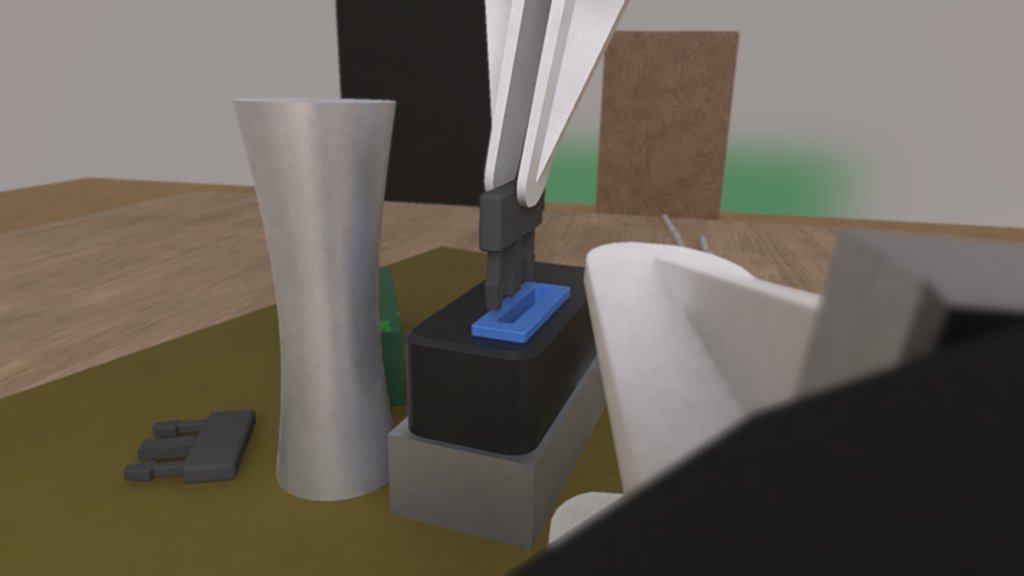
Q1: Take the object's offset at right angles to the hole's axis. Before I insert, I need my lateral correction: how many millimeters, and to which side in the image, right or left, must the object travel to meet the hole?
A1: 4.7 mm, right
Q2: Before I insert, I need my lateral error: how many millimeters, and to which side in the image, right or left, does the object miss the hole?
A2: 4.7 mm, left
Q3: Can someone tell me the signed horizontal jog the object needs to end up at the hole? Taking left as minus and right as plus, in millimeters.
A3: +4.7 mm
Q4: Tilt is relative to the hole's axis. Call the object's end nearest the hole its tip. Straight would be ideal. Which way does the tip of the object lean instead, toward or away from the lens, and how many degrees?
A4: Away from the lens, 2°
